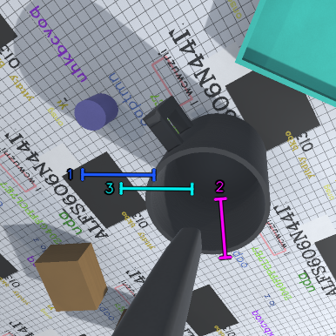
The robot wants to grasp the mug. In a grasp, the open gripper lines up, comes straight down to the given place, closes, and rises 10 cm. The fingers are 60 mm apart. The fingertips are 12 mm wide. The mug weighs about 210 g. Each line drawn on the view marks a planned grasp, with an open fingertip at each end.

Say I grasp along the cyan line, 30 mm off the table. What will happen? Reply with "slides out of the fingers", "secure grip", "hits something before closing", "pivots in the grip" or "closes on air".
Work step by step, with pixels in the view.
Open fingertips: (121, 188) and (192, 189)
Way in: clear.
The fingers overlap it by 45 mm from their tips.
Width at the pads: 4 mm
Once gripped, the pads press on it head-on.
Weight: about 210 g
Center of mass: (211, 169), 40 mm horizontally from the middle of where it's gripped
The pads can hold that.
Answer: secure grip
